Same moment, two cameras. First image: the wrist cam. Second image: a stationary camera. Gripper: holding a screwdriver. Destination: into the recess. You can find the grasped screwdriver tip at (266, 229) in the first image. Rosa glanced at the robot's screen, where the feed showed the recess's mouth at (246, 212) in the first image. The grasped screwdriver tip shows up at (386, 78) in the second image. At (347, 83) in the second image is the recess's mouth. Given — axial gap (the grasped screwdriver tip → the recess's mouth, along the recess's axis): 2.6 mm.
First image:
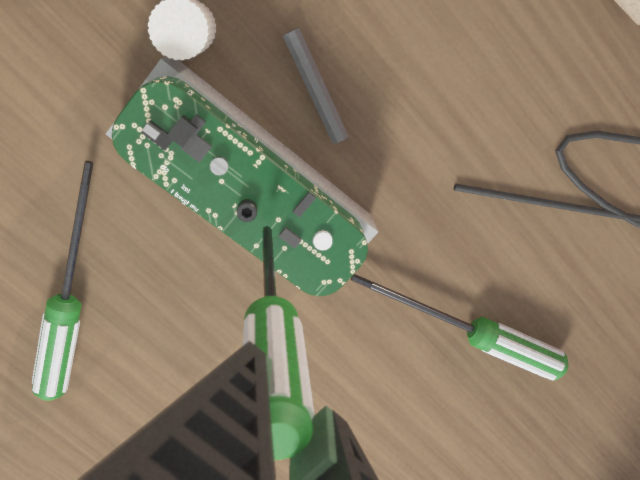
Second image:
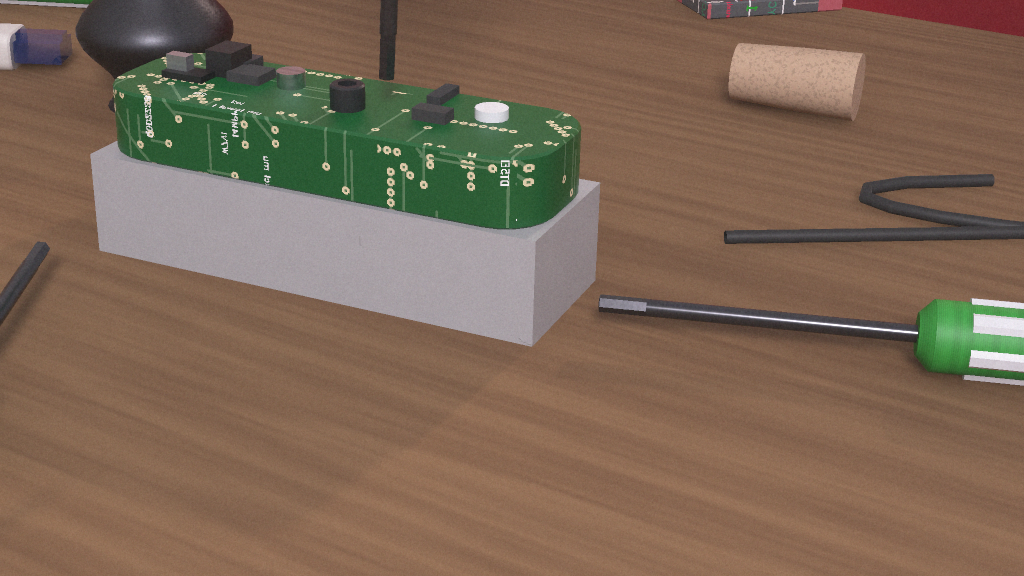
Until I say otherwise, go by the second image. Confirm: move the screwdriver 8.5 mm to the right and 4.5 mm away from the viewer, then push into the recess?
No. That move goes the wrong way. Swing the screwdriver's rear end 2 deg to the left, pivoting on its leading end. Roll it 5 deg anticlockwise, as seen from its rear end. Shift the screwdriver 8.5 mm to the left and 4.5 mm away from the viewer. Then guide it straight in.
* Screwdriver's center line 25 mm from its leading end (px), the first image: (268, 256)
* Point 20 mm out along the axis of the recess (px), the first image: (243, 230)
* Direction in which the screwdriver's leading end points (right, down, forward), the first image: [-0.09, -0.37, 0.92]
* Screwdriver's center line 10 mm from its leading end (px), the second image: (388, 33)
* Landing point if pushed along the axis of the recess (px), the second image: (386, 89)
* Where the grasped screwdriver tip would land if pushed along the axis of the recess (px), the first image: (267, 227)

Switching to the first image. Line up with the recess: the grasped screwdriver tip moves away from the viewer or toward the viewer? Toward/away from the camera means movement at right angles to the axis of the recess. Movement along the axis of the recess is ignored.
Toward

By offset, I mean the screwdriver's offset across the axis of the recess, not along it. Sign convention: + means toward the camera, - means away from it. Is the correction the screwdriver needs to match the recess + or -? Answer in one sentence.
The correction is +.
